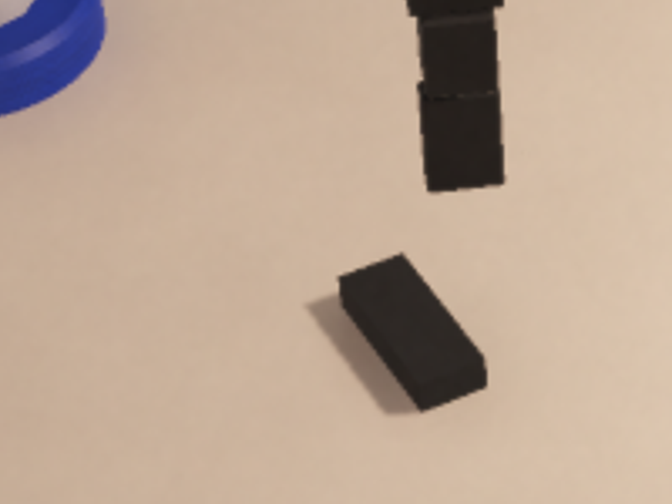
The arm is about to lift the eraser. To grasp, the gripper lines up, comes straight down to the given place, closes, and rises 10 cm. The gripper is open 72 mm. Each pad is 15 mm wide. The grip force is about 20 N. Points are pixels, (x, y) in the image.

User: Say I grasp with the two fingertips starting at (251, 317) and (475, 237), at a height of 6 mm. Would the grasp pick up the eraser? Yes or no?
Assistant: Yes
